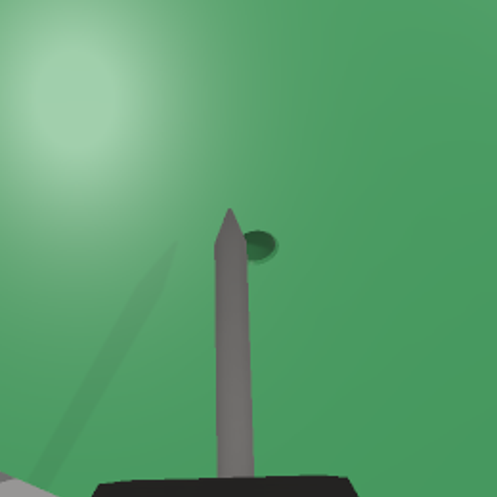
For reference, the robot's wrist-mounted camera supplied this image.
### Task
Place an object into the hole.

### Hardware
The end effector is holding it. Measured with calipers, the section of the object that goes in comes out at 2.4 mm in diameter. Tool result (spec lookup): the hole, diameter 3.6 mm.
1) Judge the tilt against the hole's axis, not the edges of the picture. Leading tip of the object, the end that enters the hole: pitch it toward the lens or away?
Away
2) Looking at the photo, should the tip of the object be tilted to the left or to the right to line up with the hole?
To the left.
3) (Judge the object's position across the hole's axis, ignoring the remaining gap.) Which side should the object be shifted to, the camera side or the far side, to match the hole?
The far side, 10.7 mm.
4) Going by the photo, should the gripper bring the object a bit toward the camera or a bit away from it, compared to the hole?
A bit away from the camera, 10.7 mm.
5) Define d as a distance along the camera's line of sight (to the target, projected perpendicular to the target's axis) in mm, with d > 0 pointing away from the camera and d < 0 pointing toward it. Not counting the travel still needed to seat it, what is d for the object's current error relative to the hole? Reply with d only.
-10.7
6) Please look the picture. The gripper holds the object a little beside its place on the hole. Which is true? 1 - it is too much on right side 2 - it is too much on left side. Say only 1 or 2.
2
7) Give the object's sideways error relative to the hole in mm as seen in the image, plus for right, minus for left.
-1.6 mm
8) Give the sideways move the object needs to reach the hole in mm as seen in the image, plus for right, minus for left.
+1.6 mm
